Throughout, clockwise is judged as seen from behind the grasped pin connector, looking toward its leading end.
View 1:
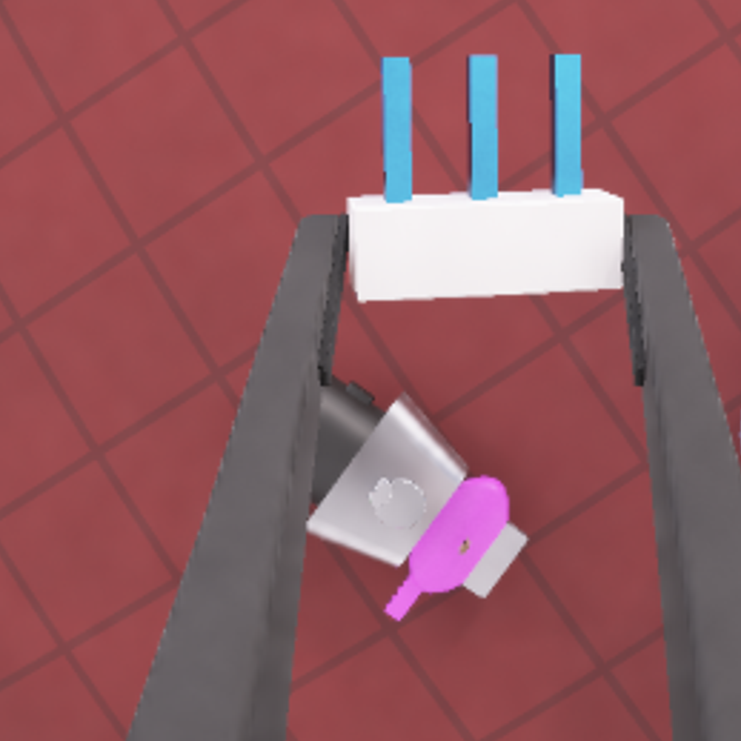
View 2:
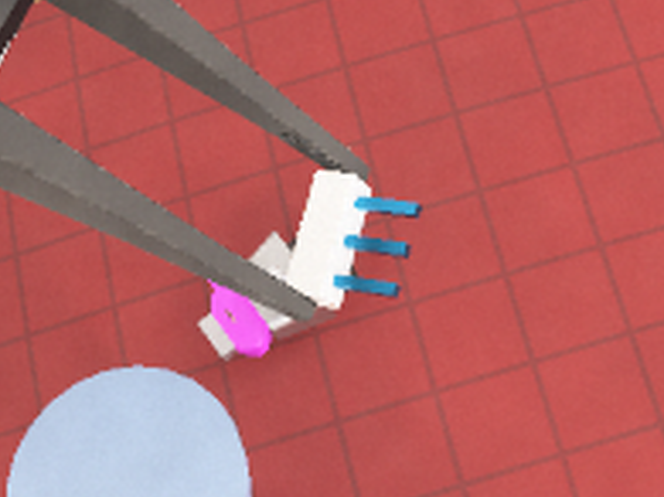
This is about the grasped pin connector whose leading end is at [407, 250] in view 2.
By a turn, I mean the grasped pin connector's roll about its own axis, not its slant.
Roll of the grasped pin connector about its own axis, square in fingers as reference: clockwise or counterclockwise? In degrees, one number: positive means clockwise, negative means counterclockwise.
11
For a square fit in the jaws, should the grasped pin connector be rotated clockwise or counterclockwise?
counterclockwise
